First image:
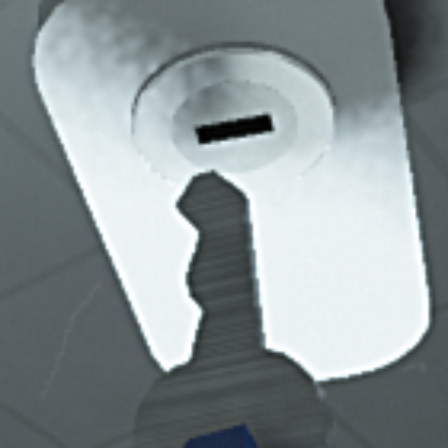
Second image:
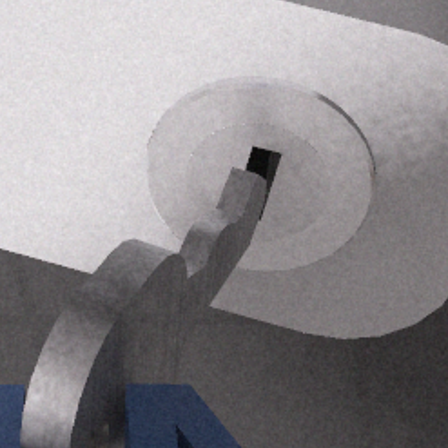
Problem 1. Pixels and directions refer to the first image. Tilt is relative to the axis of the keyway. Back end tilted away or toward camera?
away
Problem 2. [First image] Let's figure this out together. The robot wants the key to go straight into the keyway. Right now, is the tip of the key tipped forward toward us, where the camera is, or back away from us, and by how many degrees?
Forward toward us, 16 degrees.
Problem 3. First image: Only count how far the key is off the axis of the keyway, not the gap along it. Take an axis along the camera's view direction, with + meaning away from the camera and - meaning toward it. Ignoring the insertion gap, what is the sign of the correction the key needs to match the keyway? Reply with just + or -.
-
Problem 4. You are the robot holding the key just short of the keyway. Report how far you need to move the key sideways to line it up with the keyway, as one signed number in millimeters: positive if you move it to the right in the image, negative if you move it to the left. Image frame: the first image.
+3.2 mm
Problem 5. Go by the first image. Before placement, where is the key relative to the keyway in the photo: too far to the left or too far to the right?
It's too far to the left.
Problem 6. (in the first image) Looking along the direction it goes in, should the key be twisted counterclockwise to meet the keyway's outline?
No.
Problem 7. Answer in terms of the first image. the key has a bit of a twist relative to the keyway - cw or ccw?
ccw
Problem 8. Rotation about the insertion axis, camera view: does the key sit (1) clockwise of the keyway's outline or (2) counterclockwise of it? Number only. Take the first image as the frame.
2
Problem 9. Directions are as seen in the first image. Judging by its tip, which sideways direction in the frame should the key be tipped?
Right
